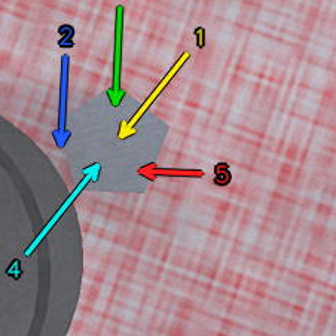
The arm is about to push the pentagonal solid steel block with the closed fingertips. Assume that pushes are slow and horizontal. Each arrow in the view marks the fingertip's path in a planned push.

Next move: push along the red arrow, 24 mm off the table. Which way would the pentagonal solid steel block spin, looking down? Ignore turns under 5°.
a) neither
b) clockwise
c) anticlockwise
b
